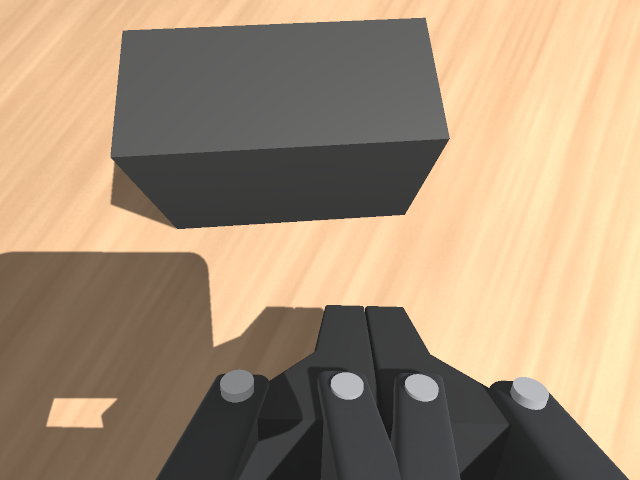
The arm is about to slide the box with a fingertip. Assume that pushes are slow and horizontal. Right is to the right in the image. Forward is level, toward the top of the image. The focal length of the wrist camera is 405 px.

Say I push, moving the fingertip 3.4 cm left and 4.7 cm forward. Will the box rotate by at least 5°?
Yes.

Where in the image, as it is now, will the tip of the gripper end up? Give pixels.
(214, 152)

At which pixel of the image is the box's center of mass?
(285, 137)

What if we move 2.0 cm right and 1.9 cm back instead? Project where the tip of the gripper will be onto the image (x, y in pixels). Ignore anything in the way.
(468, 457)

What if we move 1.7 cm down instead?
(352, 356)

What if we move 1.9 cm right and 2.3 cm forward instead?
(440, 248)

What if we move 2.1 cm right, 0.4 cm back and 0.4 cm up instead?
(472, 375)

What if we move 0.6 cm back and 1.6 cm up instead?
(372, 384)
